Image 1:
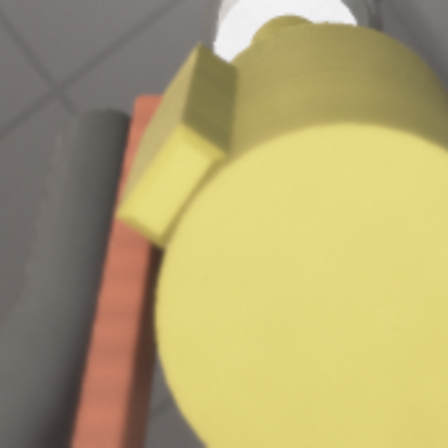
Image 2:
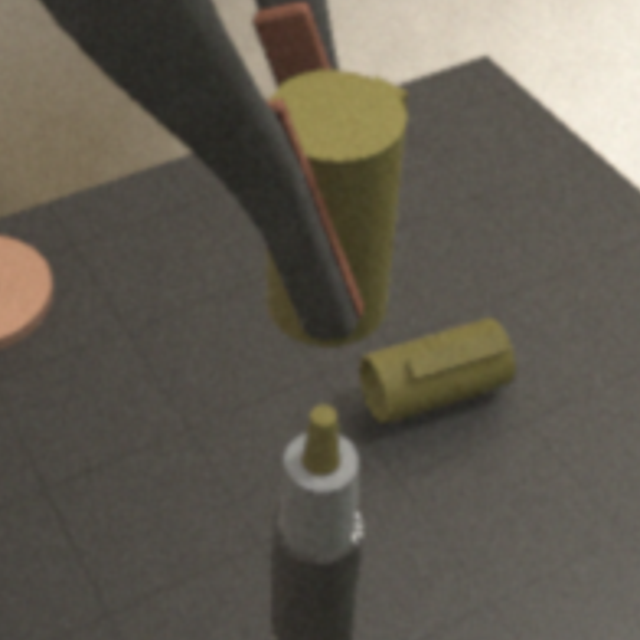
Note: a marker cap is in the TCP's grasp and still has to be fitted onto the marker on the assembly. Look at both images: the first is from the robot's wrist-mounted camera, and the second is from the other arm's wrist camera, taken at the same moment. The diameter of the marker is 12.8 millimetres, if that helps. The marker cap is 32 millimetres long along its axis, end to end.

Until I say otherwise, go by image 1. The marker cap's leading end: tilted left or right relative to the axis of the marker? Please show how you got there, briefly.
Leading end at (326, 160)
30 mm back along its center line: (345, 300)
If it were straight, that would be at (324, 301)
The difference has a component of 20.3 px right
At about 22.97 px/mm, that's 20.3 / 22.97 = 0.9 mm
Its rear end leans asin(0.9 / 30) = 2° that way, so its leading end points left
Final answer: left
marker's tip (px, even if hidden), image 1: (286, 80)
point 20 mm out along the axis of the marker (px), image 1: (279, 134)
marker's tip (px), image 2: (323, 415)
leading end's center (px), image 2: (326, 302)
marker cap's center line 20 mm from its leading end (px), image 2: (331, 192)
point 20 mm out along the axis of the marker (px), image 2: (328, 324)
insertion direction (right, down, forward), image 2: [0.00, 0.71, 0.70]
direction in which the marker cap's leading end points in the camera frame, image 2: [0.00, 0.69, 0.72]
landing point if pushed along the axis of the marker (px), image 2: (320, 430)
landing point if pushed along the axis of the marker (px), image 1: (327, 82)

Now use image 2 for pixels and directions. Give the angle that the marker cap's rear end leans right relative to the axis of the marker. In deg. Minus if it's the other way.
0
